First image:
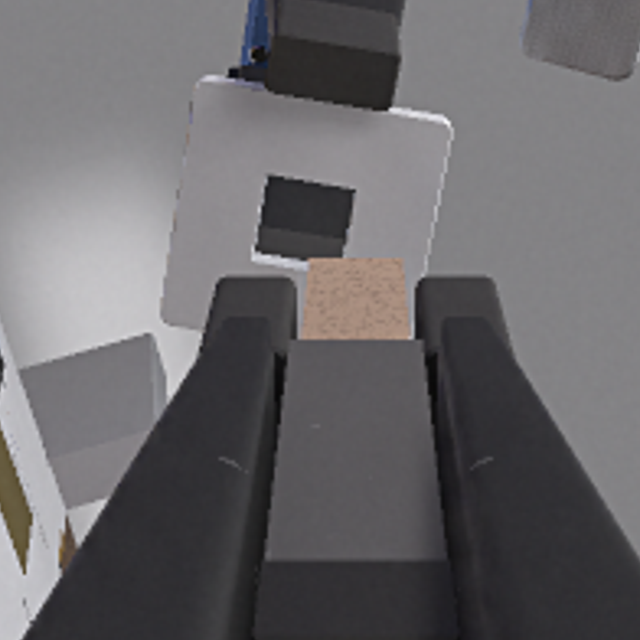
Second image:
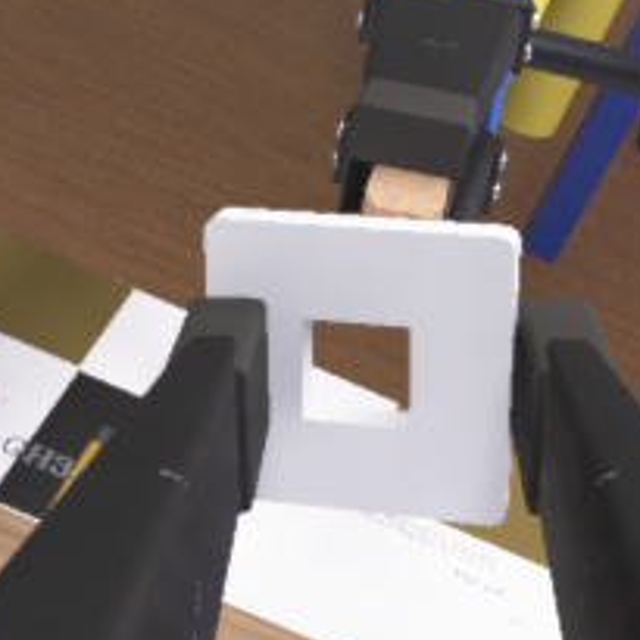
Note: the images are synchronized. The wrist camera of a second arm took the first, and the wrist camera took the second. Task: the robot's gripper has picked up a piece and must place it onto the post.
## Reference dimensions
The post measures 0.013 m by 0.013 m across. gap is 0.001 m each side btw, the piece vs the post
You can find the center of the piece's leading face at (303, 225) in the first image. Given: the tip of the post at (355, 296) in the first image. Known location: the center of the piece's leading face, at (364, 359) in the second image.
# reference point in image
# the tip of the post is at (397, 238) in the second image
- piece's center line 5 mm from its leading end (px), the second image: (356, 373)
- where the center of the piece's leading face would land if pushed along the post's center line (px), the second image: (385, 285)
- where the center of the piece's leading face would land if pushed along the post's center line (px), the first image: (295, 298)
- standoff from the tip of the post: 29 mm
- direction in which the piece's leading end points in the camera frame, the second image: [0.18, -0.26, 0.95]
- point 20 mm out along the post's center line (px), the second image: (384, 281)
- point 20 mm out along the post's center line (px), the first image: (355, 244)
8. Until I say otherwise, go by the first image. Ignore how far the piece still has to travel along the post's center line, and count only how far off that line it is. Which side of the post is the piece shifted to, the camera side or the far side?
The far side, 1 mm.
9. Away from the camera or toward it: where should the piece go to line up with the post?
Toward it
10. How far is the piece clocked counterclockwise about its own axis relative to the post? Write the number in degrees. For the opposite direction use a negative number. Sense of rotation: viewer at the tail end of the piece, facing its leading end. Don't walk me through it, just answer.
10
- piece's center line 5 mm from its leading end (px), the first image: (305, 218)
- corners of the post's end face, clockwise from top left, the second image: (374, 206), (429, 218), (418, 269), (365, 258)
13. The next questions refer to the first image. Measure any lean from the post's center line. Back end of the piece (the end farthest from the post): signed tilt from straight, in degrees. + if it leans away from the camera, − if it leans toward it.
6°
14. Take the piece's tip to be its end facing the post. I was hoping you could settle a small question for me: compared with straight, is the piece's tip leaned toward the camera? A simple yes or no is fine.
Yes
